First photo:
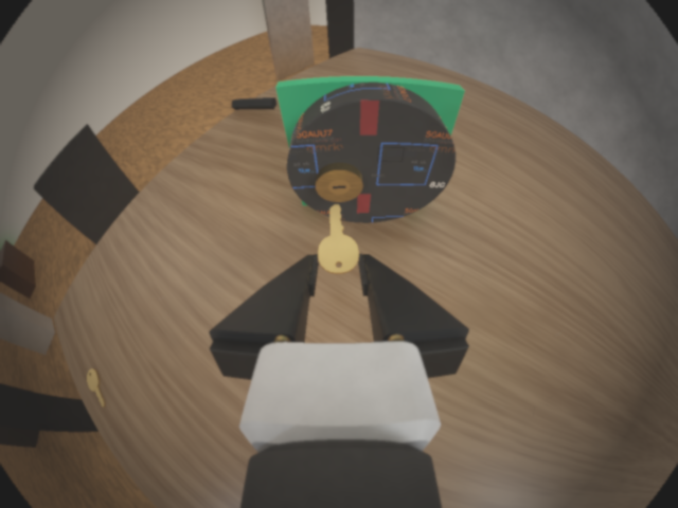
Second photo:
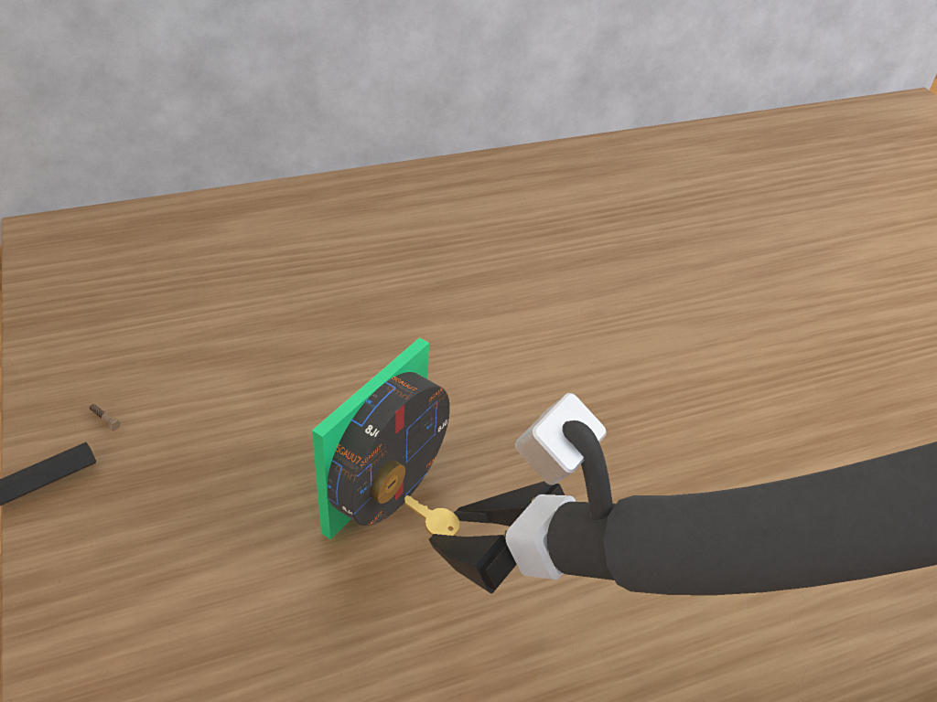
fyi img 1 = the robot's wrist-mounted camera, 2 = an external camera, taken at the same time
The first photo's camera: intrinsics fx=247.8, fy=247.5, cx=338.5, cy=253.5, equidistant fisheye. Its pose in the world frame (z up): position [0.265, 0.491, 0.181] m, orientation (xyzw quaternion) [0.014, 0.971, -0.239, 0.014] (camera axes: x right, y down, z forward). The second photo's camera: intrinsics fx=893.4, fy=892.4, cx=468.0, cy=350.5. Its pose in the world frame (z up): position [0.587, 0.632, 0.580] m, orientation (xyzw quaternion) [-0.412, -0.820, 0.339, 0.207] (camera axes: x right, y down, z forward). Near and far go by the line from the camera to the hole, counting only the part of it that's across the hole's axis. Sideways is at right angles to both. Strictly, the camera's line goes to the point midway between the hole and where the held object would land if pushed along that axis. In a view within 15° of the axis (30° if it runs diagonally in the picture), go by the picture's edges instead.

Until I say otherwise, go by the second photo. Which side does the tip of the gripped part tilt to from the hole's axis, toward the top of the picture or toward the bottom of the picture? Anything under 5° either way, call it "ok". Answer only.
ok

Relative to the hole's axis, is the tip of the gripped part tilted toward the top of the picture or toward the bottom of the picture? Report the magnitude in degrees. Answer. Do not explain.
up, 4°

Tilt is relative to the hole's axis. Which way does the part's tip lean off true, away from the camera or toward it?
Toward

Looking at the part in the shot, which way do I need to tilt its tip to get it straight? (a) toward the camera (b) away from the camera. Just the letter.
b
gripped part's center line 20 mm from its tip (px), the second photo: [427, 513]
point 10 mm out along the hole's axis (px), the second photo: [402, 490]
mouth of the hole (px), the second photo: [391, 484]
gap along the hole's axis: 14.6 mm
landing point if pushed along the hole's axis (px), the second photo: [390, 487]
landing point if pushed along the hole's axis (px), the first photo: [336, 189]
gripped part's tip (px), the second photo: [405, 497]
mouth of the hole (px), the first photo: [339, 187]
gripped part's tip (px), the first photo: [336, 205]
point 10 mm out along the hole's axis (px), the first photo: [339, 198]

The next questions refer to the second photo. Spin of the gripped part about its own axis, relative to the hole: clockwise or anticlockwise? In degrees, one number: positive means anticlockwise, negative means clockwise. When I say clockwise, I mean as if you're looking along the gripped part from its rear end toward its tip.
-2
